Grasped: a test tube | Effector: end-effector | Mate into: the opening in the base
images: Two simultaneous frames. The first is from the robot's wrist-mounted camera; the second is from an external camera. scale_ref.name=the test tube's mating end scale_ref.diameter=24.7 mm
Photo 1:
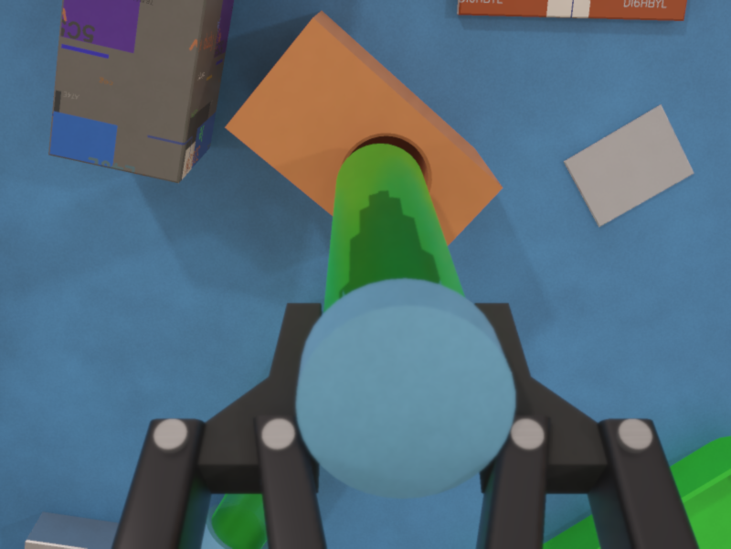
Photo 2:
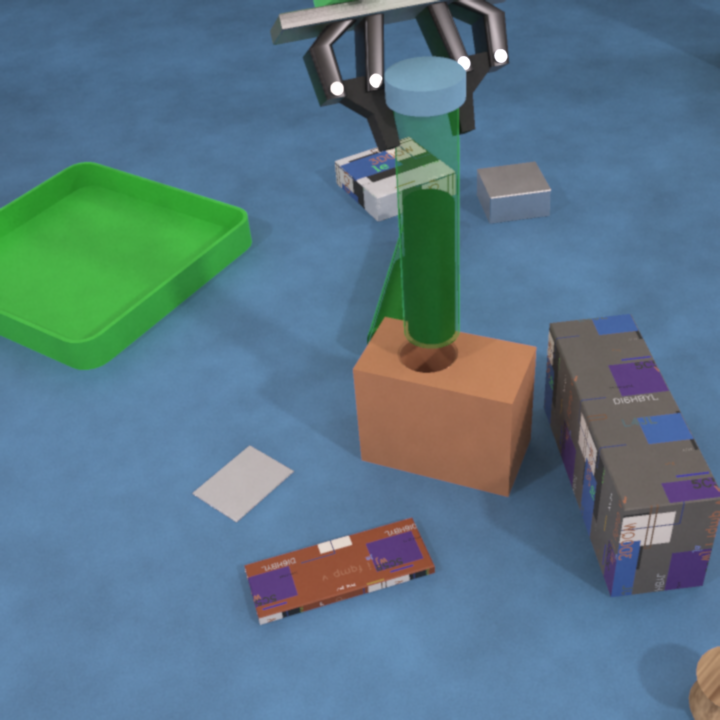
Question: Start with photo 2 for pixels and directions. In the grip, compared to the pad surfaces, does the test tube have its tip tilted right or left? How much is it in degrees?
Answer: right, 1°
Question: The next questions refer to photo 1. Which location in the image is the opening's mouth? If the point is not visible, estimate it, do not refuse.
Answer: [385, 179]
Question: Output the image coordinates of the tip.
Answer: [380, 186]
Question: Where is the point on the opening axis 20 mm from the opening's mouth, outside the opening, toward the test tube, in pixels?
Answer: [388, 197]
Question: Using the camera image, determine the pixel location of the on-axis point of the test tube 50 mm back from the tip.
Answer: [386, 242]
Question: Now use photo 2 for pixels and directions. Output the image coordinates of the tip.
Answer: [431, 332]
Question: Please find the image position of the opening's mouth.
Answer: [427, 352]
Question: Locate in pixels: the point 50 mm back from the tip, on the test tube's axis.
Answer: [429, 237]
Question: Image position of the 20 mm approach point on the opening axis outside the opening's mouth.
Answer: [426, 317]
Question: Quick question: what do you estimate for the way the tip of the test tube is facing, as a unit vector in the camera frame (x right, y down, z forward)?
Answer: [0.07, 0.76, 0.65]
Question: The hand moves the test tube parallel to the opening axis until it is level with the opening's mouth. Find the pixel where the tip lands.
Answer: [432, 352]
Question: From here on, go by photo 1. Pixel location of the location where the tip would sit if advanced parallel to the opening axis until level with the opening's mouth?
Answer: [378, 177]
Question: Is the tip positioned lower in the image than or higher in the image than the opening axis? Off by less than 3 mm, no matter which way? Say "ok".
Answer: ok
